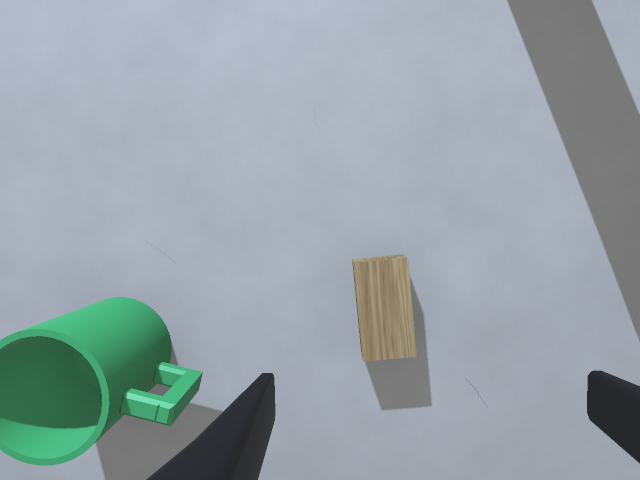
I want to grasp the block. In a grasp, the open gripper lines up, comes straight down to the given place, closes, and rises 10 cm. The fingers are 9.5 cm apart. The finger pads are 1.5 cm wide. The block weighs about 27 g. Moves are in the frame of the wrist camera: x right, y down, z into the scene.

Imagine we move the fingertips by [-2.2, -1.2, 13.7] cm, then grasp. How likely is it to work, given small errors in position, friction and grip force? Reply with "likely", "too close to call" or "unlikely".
too close to call

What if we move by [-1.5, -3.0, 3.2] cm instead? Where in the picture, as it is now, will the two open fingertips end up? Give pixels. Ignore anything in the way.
[243, 288] and [493, 285]

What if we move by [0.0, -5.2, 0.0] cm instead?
[275, 227] and [587, 221]

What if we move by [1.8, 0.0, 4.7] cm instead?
[329, 355] and [560, 353]

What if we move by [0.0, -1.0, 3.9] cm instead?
[285, 334] and [525, 332]

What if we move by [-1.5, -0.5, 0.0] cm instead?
[228, 379] and [539, 378]

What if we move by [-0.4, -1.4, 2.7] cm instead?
[272, 332] and [531, 329]
